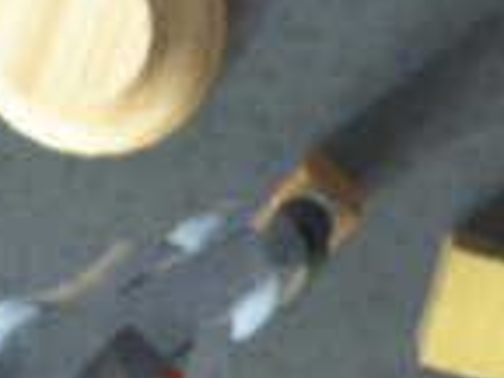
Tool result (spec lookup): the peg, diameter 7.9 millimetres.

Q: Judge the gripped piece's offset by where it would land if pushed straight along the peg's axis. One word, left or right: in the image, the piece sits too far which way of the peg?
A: left

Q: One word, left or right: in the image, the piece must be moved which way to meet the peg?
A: right

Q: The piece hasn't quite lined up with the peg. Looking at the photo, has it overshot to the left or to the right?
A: It has overshot to the left.

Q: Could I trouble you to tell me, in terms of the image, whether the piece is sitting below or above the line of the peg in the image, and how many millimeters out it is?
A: Above, 8.5 mm

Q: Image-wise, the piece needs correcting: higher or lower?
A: Lower

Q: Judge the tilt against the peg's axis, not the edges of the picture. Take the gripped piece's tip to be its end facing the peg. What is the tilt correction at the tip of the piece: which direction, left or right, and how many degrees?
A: Left, 13°

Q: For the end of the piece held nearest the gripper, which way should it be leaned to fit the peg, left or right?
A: right

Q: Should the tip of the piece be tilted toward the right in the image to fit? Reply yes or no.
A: no
